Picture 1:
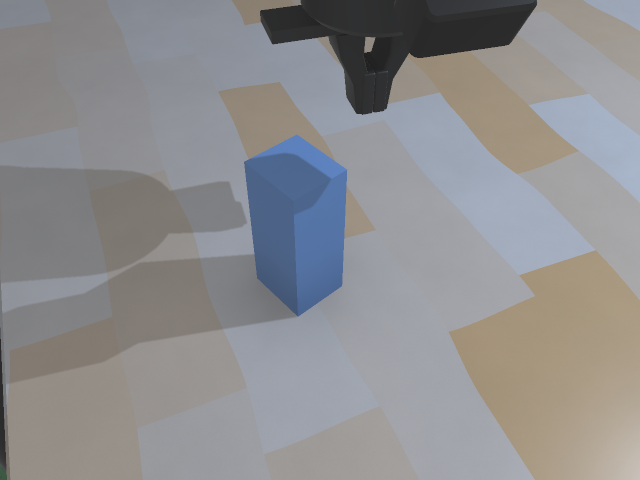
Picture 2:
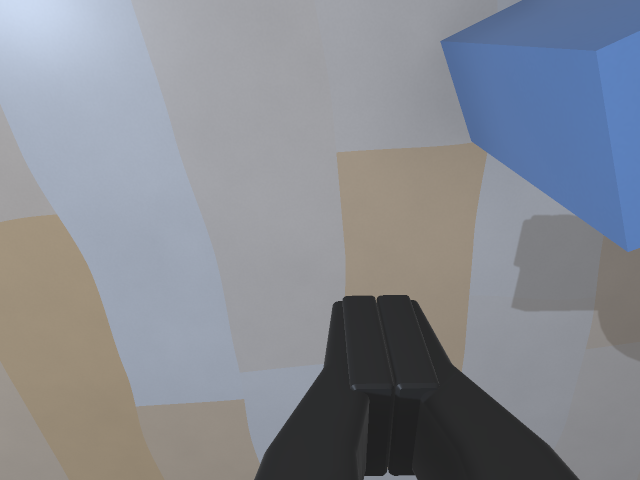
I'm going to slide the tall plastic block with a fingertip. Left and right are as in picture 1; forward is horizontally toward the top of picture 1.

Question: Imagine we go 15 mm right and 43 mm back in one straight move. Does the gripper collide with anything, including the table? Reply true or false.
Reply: false
